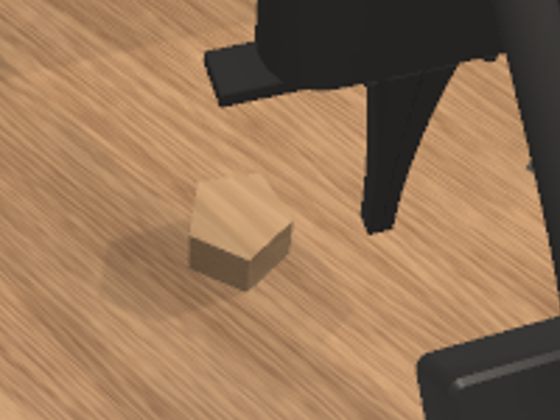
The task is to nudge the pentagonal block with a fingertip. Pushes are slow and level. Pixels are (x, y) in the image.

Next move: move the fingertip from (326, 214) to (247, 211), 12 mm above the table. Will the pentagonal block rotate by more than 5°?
Yes.
